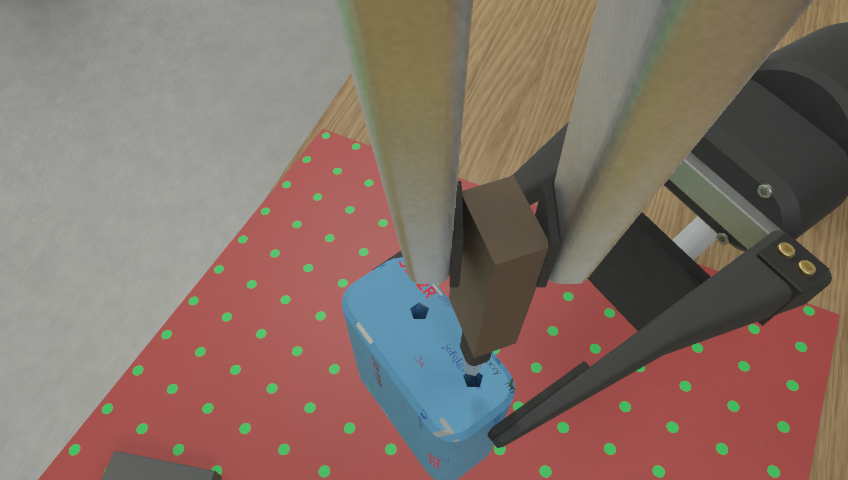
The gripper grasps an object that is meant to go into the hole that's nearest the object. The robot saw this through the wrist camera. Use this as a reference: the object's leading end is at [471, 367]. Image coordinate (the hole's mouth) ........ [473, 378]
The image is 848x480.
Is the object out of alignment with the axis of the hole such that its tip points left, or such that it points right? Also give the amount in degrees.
0.4° left
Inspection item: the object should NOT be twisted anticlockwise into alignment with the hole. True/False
False
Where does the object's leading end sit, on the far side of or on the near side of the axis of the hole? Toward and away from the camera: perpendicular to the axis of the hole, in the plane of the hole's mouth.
Far side
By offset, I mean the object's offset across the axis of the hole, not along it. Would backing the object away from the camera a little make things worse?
Yes
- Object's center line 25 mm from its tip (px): [480, 327]
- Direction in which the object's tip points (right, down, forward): [-0.01, 0.50, 0.87]
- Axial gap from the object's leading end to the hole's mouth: 5.9 mm
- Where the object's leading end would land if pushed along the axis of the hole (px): [469, 374]
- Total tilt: 0.4°
